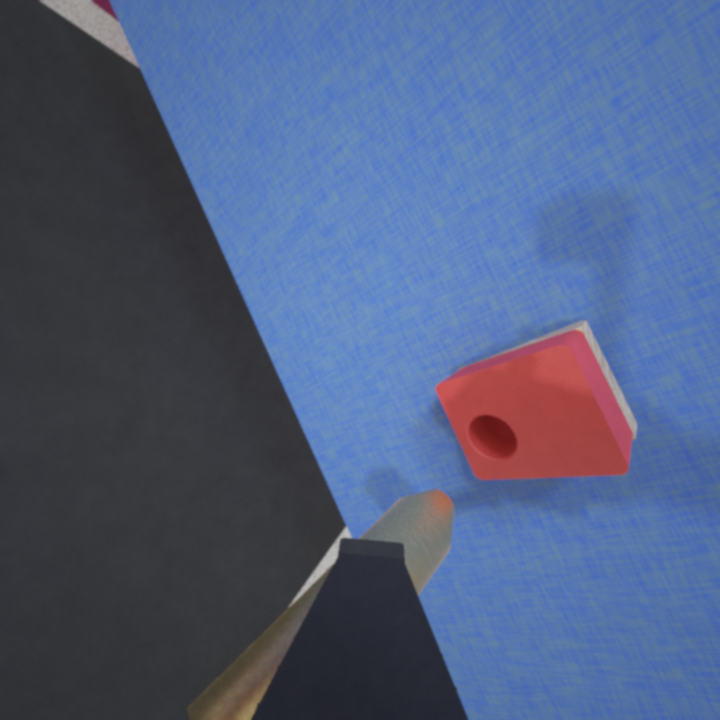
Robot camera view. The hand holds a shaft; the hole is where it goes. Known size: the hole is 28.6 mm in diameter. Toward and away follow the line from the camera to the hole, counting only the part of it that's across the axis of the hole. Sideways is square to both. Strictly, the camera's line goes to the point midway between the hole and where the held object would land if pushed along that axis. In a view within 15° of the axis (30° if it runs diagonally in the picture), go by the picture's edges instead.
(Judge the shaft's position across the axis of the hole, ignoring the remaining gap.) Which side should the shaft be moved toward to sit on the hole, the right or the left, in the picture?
left
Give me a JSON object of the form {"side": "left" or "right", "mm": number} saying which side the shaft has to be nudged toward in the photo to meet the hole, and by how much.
{"side": "left", "mm": 1}
